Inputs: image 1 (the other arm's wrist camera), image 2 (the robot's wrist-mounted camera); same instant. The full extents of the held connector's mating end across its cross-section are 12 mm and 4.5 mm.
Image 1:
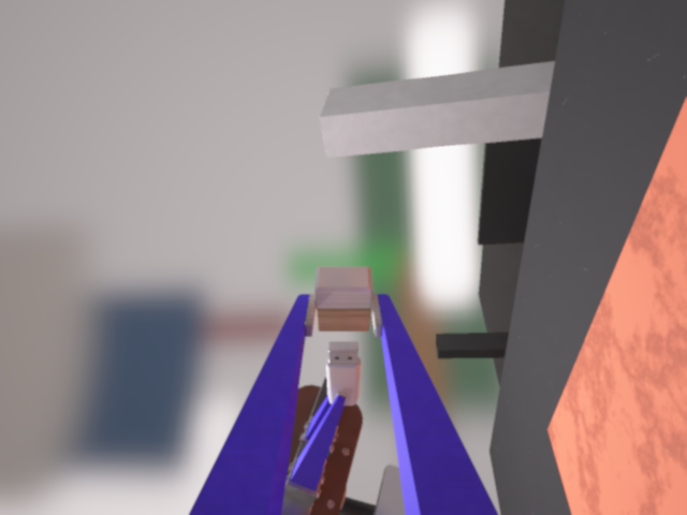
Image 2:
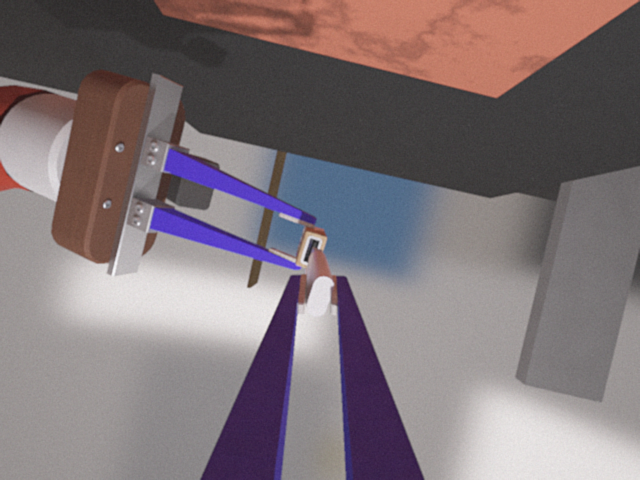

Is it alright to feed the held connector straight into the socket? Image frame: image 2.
Yes. It's lined up and straight, so slide it straight in.
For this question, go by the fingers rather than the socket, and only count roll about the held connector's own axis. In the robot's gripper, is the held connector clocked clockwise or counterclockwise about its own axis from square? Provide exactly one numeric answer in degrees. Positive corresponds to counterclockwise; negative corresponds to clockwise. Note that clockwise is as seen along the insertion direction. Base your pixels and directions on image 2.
-16
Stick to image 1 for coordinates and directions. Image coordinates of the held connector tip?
[343, 345]
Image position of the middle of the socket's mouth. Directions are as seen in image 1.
[343, 319]
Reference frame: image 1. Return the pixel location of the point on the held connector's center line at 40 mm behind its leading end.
[343, 390]
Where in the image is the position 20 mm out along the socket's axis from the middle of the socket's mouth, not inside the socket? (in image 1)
[343, 347]
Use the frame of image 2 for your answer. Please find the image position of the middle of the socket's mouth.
[311, 251]
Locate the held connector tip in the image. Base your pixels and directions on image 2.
[313, 260]
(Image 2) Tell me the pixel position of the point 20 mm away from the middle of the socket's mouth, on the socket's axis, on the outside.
[312, 260]
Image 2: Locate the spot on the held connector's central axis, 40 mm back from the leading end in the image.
[318, 288]
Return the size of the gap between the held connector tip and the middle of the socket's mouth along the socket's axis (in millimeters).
19.2 mm
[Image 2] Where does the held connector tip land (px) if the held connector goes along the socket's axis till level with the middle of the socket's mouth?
[312, 251]
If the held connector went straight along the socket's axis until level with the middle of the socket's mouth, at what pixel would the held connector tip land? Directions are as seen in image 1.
[343, 318]
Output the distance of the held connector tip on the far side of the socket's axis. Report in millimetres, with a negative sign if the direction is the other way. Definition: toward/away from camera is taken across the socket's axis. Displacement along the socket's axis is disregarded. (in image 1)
0.4
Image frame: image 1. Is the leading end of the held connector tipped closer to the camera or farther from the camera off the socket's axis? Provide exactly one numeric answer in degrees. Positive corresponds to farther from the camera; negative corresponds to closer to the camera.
0
